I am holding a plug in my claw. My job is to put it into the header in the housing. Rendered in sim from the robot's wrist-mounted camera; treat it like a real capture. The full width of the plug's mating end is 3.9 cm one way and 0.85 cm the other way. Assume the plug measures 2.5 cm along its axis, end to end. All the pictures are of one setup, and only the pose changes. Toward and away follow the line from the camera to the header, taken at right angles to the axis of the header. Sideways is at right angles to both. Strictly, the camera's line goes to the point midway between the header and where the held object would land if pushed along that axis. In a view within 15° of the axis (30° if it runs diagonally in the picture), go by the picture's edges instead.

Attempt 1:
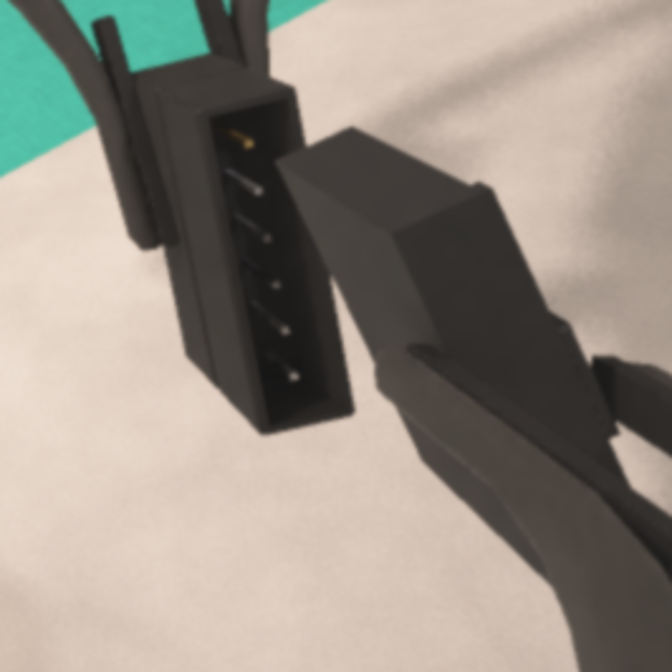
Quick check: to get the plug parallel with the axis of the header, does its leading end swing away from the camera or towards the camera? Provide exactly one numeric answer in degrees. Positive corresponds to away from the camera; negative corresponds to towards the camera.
-2.0
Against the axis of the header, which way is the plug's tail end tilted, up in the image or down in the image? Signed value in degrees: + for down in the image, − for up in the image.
+2.4
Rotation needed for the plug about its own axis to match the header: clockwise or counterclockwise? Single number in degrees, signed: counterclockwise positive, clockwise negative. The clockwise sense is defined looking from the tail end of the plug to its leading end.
-13.8
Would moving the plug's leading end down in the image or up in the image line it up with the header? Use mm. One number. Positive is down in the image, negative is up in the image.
+4.1
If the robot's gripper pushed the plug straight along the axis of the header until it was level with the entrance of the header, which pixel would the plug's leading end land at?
[333, 261]

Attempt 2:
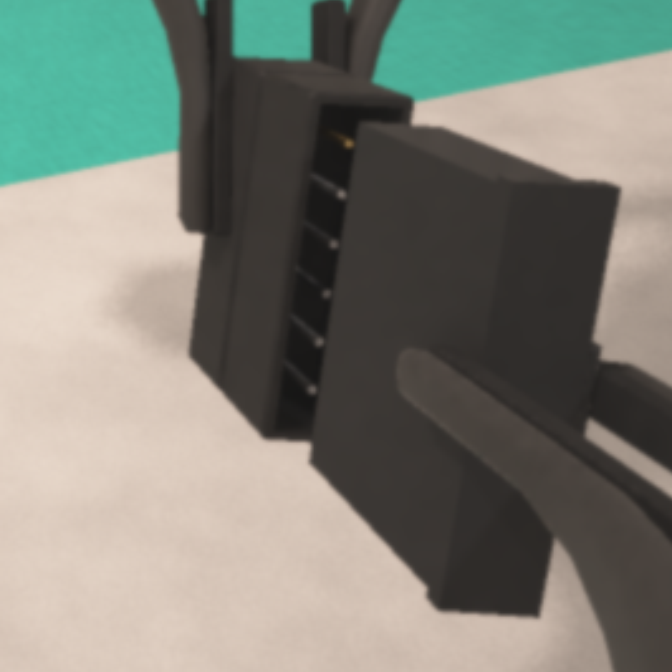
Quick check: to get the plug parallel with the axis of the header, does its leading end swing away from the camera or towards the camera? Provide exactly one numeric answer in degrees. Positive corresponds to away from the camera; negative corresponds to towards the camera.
0.0
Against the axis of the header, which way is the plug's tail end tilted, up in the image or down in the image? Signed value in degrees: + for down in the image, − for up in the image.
0.0
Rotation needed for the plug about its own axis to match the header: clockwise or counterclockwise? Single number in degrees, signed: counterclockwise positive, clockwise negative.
0.0
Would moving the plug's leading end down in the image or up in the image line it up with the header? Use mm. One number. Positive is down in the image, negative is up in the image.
0.0
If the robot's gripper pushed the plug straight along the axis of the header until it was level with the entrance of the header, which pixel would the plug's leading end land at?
[337, 273]

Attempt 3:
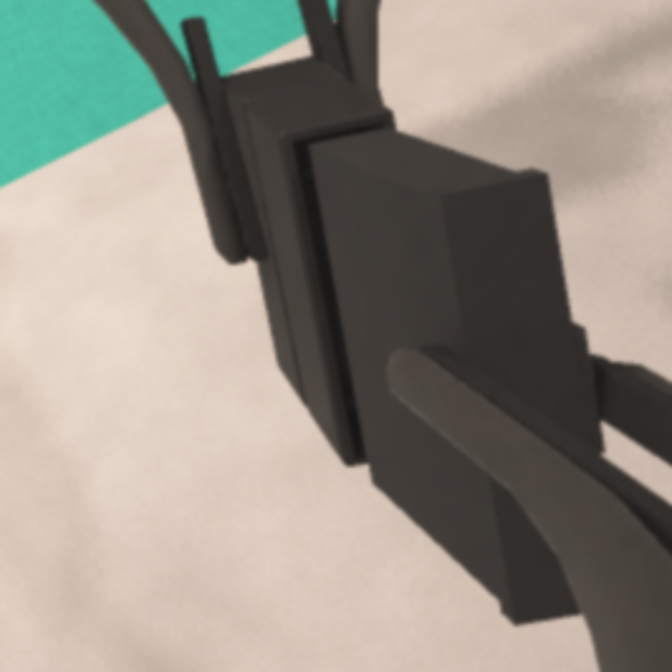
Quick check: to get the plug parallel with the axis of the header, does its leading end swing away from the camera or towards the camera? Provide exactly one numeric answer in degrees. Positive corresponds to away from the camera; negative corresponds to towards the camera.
-2.1
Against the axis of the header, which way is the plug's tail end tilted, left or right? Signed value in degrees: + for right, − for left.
+8.8
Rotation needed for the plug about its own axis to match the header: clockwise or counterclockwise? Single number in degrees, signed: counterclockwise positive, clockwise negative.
+2.6
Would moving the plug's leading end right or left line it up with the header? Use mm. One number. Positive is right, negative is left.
0.0
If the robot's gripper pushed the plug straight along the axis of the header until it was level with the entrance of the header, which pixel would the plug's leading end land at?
[368, 296]

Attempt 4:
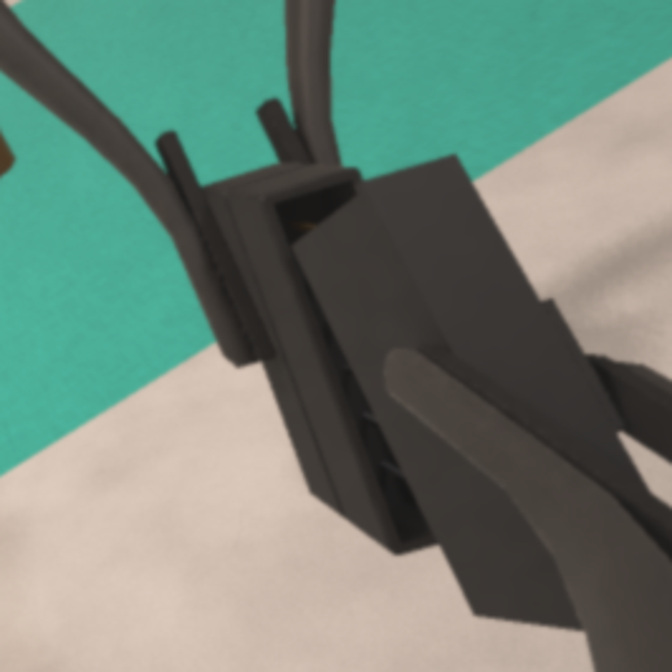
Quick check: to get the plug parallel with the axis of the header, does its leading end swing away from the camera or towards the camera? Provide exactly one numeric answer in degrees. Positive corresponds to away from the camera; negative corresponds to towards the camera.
-11.1
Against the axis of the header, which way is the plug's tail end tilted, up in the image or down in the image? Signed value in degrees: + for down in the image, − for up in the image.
-15.0
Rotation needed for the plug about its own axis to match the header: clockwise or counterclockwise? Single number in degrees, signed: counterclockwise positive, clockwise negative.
+0.5
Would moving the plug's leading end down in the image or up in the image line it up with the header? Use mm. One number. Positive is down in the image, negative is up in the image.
-3.2
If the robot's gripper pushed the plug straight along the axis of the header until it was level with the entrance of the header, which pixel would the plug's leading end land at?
[381, 392]
